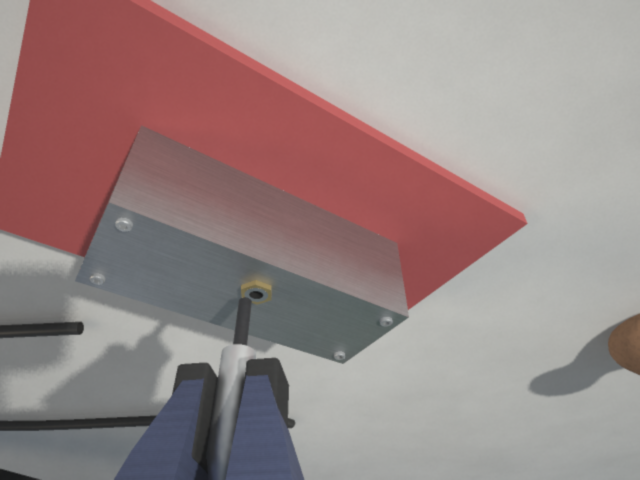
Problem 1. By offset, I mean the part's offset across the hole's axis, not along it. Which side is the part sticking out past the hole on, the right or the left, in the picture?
left

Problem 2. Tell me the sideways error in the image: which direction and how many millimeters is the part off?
Left, 3 mm
